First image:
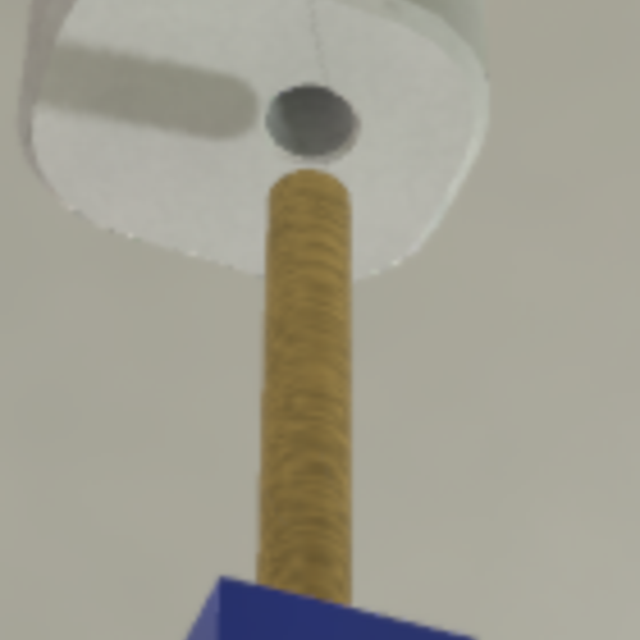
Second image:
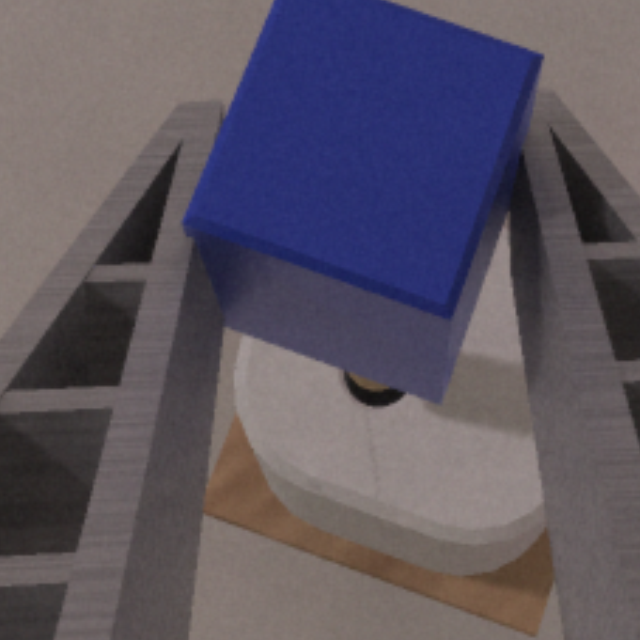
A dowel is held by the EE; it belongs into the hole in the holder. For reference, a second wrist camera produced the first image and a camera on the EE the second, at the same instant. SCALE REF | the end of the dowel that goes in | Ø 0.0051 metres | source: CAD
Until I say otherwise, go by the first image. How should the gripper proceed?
It's lined up and straight, so slide it straight in.
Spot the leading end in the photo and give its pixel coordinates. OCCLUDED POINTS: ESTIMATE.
[309, 202]
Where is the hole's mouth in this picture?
[309, 125]
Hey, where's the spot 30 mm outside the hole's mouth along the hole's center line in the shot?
[303, 493]
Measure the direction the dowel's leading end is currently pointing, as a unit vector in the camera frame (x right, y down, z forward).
[-0.01, -0.84, 0.54]
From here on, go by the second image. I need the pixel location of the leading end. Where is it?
[378, 355]
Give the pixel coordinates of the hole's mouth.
[379, 369]
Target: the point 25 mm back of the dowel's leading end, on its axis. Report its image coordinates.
[374, 290]
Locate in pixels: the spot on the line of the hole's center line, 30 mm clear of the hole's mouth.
[376, 295]
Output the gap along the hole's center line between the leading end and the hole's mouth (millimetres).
7.0
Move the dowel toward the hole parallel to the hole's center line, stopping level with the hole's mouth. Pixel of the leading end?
[378, 370]
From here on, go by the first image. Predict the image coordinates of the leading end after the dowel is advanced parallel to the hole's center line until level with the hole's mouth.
[310, 125]
